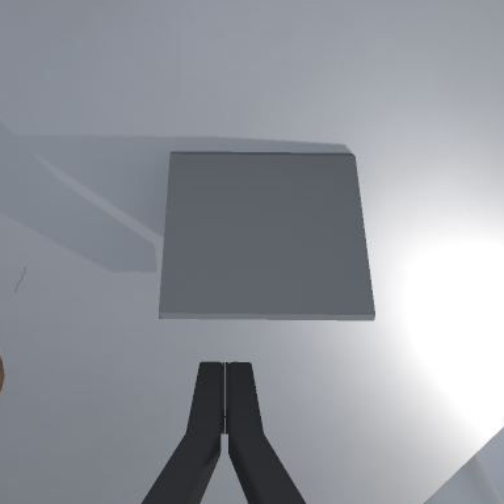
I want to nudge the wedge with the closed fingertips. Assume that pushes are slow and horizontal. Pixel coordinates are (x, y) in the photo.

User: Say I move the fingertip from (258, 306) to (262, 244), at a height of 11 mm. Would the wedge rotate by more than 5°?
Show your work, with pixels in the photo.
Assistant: In the photo, it goes mostly up.
The center of mass is at (261, 234).
The push's line passes through the center of mass.
Pushing up, through the center of mass, slides it with almost no turn.
Answer: No.
